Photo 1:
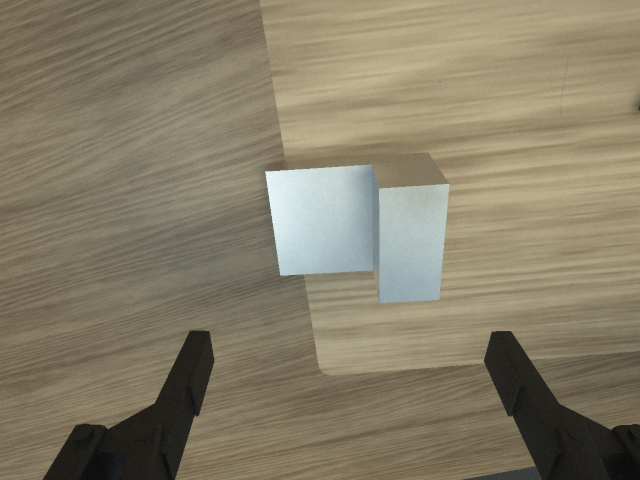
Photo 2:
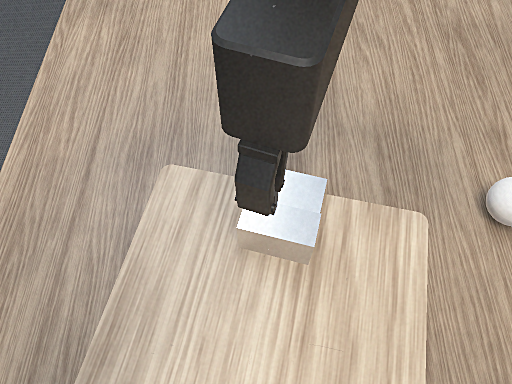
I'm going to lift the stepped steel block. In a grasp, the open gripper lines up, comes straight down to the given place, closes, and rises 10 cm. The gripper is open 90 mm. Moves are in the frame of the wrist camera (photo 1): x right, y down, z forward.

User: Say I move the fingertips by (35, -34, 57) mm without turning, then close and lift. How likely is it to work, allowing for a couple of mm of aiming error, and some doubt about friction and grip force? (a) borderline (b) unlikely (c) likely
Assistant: c
